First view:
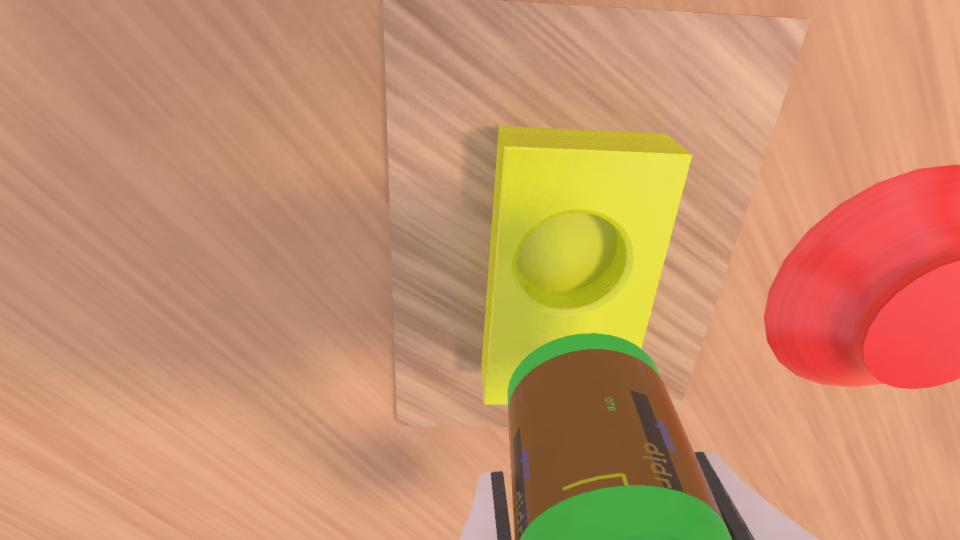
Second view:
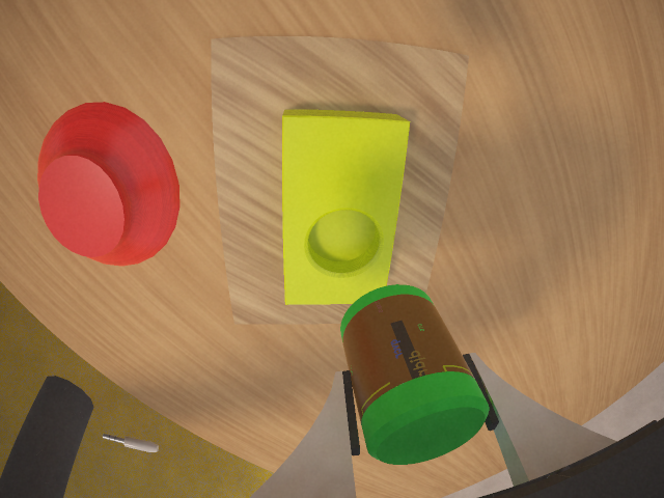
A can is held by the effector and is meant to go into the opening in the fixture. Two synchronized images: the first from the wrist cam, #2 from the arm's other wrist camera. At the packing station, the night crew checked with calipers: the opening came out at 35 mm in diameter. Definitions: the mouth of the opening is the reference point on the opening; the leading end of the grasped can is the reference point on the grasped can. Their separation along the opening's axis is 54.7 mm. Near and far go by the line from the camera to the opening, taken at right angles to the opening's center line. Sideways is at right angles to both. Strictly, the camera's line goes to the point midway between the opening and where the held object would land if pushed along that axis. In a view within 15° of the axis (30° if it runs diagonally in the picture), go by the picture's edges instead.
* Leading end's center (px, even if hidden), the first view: (581, 388)
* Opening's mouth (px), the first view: (572, 265)
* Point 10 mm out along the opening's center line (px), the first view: (578, 282)
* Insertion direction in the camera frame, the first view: [-0.04, -0.50, 0.87]
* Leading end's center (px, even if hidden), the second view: (387, 319)
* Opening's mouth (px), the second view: (344, 244)
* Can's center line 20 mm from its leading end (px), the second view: (403, 362)
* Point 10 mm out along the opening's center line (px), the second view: (347, 255)
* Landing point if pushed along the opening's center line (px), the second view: (361, 243)
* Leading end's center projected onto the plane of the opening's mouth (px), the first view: (546, 267)
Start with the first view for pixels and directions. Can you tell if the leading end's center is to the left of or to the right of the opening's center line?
Left
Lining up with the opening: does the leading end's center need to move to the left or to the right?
Right
